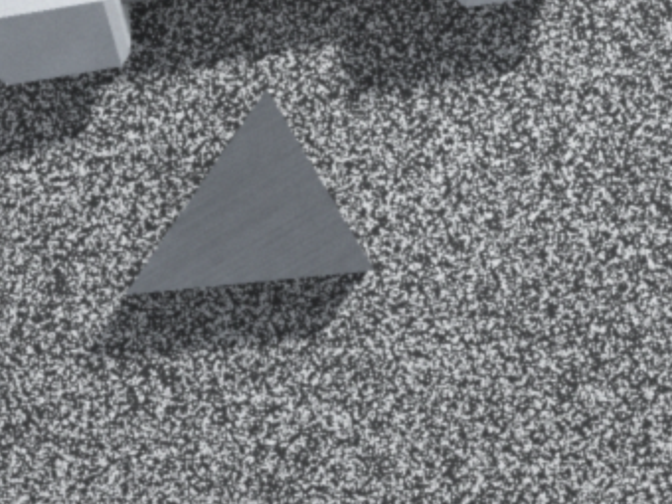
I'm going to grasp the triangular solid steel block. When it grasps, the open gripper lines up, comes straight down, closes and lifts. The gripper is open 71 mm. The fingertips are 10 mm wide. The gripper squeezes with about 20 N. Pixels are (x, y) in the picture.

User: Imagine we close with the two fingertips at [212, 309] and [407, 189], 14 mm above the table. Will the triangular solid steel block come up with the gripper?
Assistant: No
